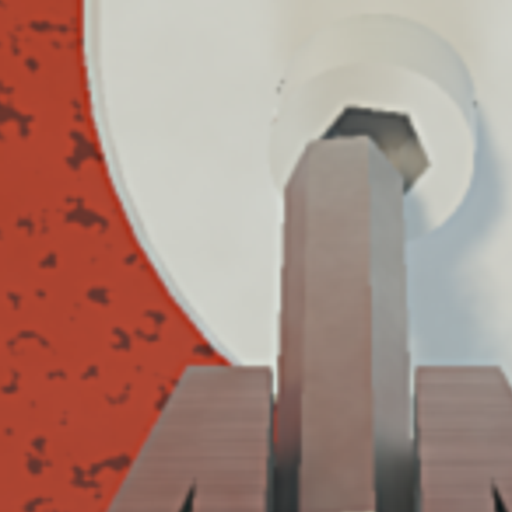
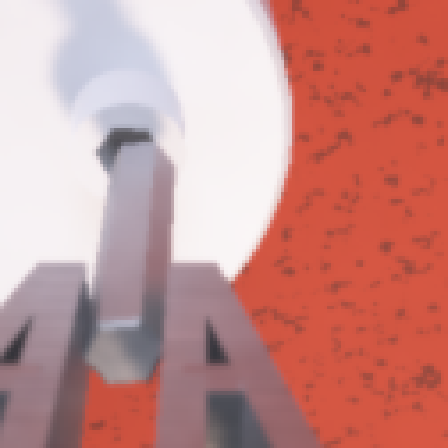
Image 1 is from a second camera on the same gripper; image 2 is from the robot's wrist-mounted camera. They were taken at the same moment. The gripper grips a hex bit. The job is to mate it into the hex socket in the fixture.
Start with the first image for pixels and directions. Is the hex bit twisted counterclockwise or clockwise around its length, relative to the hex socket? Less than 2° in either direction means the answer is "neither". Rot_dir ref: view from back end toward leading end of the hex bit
counterclockwise
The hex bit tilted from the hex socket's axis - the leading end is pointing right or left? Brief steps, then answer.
Leading end at [343, 178]
30 mm back along its center line: [343, 494]
If it were straight, that would be at [306, 441]
The difference has a component of 43.5 px right
At about 20.24 px/mm, that's 43.5 / 20.24 = 2.1 mm
Its back end leans asin(2.1 / 30) = 4° that way, so its leading end points left
Final answer: left
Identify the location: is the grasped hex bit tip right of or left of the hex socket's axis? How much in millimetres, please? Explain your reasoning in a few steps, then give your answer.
Leading end at [343, 178], hex socket at [370, 156]
Gap along the axis ≈ 2.9 mm
Pushed straight in, it lands at [346, 157]
Its miss has a component of 24.3 px left
Scale that way ≈ 16.25 px/mm
Offset = 24.3 / 16.25 = 1.5 mm
Final answer: left, 1.5 mm
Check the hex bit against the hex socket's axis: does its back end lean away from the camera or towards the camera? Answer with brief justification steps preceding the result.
Leading end at [343, 178]
30 mm back along its center line: [343, 494]
If it were straight, that would be at [306, 441]
The difference has a component of 50.9 px away from the camera
At about 16.9 px/mm, that's 50.9 / 16.9 = 3.0 mm
Its back end leans asin(3.0 / 30) = 6° that way, so its leading end points towards the camera
Final answer: away
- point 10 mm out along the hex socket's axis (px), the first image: [362, 230]
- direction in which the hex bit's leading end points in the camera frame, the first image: [0.00, -0.56, 0.83]
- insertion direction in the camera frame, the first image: [0.06, -0.47, 0.88]
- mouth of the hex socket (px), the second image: [128, 154]
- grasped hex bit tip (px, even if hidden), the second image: [142, 167]
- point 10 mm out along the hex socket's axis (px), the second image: [129, 205]
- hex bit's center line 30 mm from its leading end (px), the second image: [127, 318]
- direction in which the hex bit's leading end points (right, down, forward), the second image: [0.00, -0.46, 0.89]
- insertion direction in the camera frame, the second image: [-0.06, -0.56, 0.83]
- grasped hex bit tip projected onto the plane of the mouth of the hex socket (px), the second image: [142, 153]
